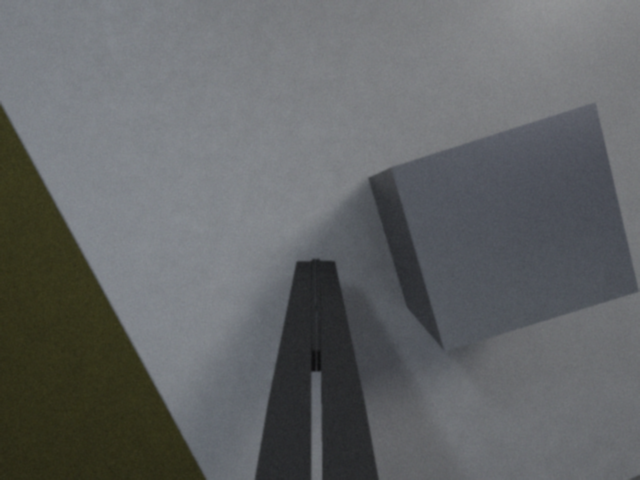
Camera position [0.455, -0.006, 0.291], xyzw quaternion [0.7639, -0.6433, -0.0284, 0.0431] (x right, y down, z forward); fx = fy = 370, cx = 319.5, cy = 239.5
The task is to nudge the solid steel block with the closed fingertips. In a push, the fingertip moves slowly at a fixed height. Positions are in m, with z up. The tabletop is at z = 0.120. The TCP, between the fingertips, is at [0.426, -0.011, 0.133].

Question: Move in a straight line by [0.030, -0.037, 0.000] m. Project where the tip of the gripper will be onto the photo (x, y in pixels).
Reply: [413, 216]

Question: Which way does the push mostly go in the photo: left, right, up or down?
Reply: right

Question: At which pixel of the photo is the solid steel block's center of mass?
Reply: [482, 225]

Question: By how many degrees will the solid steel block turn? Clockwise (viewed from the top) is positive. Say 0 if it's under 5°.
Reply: 7

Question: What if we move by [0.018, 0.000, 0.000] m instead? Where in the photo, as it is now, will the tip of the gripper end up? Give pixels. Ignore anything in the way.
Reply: [322, 229]

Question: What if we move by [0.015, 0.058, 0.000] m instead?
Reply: [186, 212]

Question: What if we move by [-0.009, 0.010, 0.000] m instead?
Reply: [290, 286]

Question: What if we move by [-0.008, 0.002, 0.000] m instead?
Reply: [308, 287]
